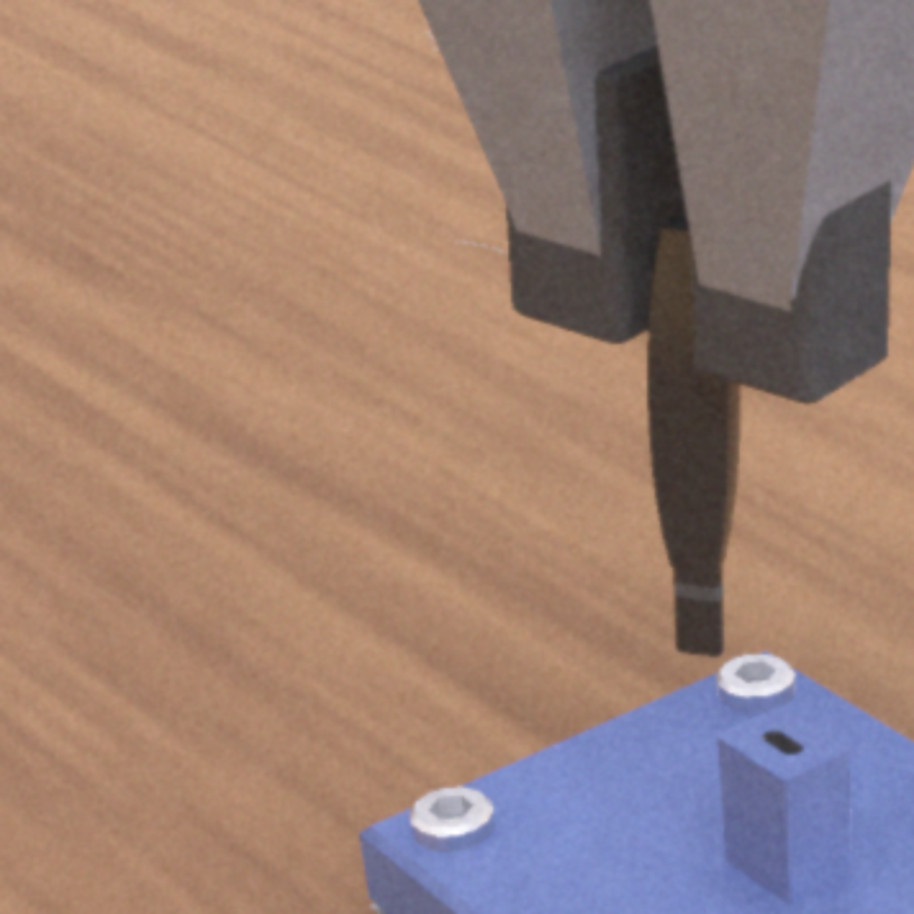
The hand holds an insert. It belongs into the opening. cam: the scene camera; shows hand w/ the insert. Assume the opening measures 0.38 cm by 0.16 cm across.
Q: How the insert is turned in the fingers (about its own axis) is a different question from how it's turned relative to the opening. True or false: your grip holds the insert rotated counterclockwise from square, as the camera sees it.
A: True

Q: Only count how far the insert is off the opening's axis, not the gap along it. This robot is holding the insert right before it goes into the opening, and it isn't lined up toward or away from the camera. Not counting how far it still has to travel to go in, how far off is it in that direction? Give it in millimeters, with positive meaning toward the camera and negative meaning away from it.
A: +3.2 mm

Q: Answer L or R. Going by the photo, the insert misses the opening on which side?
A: L

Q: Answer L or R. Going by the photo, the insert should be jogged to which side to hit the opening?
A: R

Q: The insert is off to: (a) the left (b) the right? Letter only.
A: a

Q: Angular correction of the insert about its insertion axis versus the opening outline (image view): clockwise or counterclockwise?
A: clockwise

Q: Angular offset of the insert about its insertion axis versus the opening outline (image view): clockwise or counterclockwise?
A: counterclockwise

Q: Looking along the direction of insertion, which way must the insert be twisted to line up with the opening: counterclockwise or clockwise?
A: clockwise

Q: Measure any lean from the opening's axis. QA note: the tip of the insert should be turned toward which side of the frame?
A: Right

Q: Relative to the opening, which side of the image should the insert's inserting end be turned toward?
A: Right

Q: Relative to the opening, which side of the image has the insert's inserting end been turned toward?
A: Left
